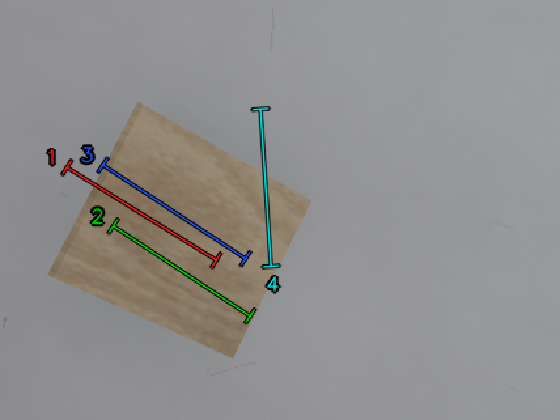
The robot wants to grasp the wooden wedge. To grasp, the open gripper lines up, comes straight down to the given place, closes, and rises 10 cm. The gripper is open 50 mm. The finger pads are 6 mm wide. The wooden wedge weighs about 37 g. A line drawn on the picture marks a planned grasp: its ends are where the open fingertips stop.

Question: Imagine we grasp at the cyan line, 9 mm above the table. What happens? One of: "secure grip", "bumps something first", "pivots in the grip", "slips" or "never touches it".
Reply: slips
